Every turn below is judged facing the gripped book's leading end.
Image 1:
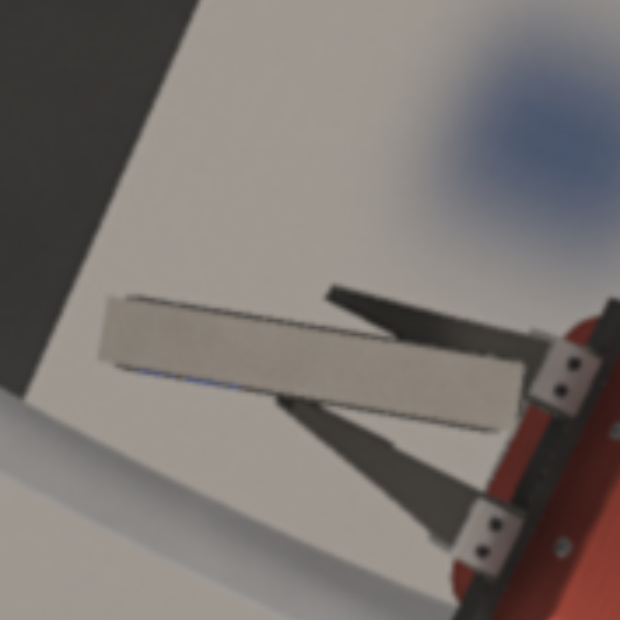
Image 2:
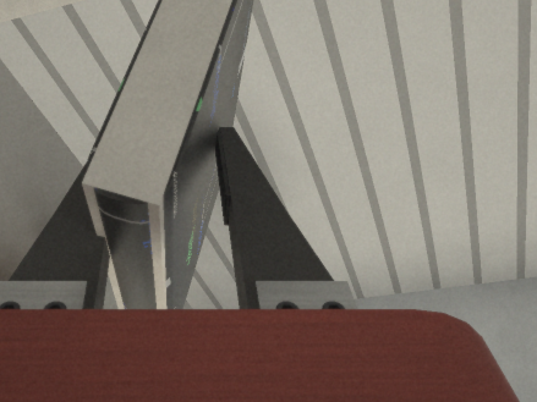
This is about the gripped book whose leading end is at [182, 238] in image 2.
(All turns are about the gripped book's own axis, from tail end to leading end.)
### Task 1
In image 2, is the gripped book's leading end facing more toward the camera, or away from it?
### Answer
Away
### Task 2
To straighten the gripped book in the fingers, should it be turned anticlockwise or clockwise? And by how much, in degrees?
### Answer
Clockwise, 17.4 degrees
